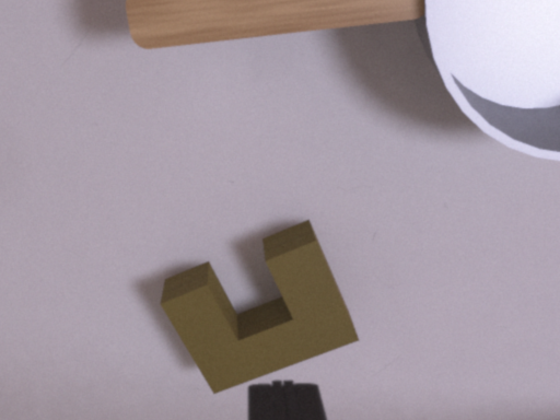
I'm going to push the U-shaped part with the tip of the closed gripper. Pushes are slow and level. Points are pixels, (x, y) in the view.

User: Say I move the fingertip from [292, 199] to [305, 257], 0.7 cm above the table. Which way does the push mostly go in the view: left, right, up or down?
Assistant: down

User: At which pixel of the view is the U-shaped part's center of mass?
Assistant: [262, 314]

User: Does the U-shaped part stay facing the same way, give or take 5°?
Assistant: No.
